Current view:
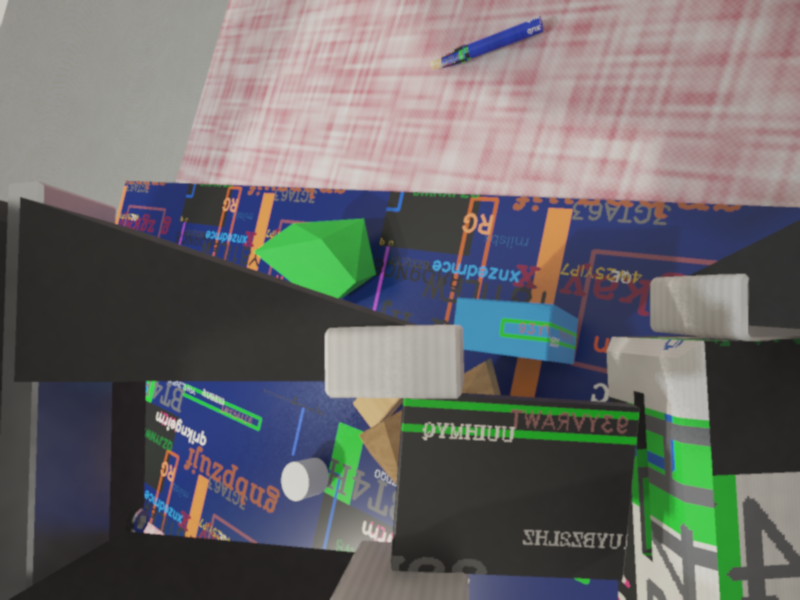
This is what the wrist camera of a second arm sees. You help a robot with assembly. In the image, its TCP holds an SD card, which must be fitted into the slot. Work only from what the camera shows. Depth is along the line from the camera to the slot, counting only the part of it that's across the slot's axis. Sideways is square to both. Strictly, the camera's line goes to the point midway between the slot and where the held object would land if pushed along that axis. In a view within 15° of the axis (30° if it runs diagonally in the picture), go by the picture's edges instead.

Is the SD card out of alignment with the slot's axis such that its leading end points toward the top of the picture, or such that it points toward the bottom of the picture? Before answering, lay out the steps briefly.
Leading end at [627, 491]
30 mm back along its center line: [412, 479]
If it were straight, that would be at [411, 500]
The difference has a component of 21.0 px toward the top of the picture
At about 8.04 px/mm, that's 21.0 / 8.04 = 2.6 mm
Its rear end leans asin(2.6 / 30) = 5° that way, so its leading end points toward the bottom of the picture
Answer: down
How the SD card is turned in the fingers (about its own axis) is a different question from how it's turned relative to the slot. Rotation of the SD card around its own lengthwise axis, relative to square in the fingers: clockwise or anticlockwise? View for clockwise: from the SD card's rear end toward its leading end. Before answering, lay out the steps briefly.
Across its leading end, its midline runs from [619, 575] to [636, 405]
Square in the fingers, that would run from [624, 580] to [631, 403]
So it's rolled about 6° clockwise
Answer: clockwise
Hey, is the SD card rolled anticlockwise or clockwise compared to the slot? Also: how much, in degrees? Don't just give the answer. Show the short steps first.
Across its leading end, its midline runs from [619, 575] to [636, 405]
Matched to the slot, that would run from [624, 580] to [631, 403]
So it's rolled about 6° clockwise
Answer: 6 degrees clockwise
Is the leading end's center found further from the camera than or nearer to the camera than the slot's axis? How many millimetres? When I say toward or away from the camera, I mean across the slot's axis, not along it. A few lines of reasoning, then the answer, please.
Leading end at [627, 491], slot at [642, 474]
Gap along the axis ≈ 5.8 mm
Pushed straight in, it lands at [668, 489]
Its miss has a component of 21.5 px nearer to the camera
Scale that way ≈ 3.83 px/mm
Offset = 21.5 / 3.83 = 5.6 mm
Answer: 5.6 mm nearer
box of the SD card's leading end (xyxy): [615, 403, 640, 580]
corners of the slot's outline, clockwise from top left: [633, 390], [644, 393], [653, 562], [641, 553]
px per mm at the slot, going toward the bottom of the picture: 7.2
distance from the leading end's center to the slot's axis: 6.0 mm
